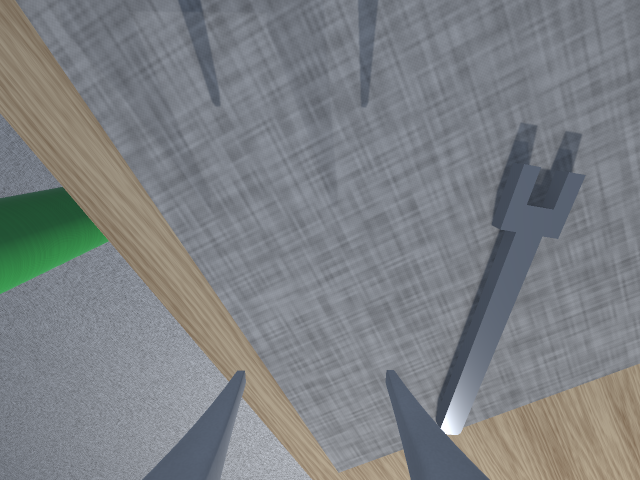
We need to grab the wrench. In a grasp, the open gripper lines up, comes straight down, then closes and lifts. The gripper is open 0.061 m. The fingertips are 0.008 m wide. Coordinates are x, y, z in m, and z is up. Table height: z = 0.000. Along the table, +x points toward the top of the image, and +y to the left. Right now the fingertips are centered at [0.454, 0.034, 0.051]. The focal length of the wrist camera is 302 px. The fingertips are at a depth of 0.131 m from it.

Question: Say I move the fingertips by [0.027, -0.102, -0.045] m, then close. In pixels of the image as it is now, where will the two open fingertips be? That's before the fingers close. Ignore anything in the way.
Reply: [446, 274] and [555, 274]

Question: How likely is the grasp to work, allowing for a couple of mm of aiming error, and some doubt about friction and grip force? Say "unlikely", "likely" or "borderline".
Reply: likely
